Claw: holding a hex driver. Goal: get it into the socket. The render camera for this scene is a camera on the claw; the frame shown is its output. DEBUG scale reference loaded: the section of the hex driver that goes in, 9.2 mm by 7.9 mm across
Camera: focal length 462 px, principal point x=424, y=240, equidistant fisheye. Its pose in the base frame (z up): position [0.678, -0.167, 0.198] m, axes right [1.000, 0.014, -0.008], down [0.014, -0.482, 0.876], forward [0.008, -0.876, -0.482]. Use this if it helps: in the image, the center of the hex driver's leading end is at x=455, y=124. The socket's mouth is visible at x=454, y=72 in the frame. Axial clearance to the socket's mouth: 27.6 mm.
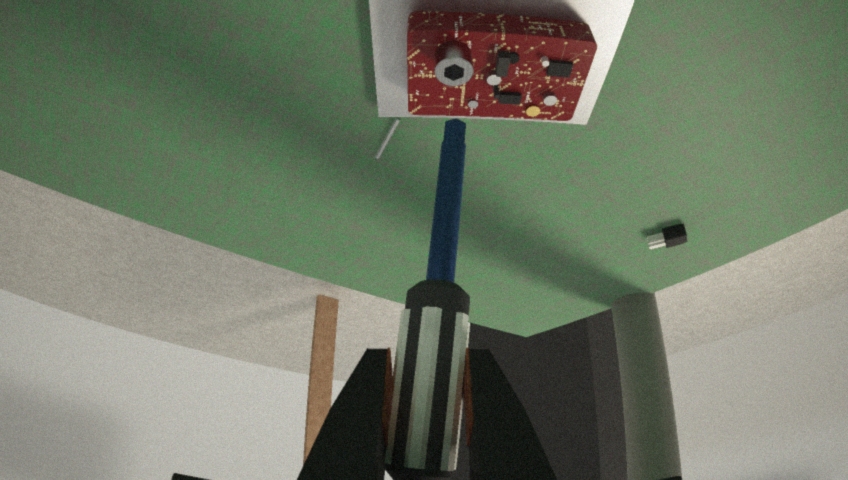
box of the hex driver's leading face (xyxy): [446, 118, 464, 130]
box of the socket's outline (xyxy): [444, 64, 464, 80]
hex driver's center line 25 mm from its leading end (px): x=450, y=179
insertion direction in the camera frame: [0.01, -0.88, 0.48]
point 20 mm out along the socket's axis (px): x=455, y=105
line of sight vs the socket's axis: 41°
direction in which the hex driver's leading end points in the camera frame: [0.11, -0.90, 0.41]
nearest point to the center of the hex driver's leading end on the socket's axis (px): x=456, y=119
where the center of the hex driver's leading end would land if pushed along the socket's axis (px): x=453, y=77

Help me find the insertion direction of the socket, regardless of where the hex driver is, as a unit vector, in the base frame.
[0.00, 0.00, -1.00]

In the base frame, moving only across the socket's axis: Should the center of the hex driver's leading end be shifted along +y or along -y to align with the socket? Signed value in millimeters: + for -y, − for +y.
-3.0

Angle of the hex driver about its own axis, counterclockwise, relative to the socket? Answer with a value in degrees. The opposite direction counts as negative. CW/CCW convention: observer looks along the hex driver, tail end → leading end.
1

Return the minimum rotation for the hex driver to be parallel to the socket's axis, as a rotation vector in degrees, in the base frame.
[-4, 6, 0]

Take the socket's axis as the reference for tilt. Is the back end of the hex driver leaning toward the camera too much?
No

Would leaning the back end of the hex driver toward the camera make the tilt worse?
No

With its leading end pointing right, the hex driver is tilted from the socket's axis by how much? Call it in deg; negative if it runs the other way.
6

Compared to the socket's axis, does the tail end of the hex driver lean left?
yes

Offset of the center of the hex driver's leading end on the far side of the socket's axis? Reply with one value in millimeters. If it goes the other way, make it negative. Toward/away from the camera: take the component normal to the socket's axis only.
2.9

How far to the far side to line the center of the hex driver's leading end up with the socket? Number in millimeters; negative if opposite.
-2.9
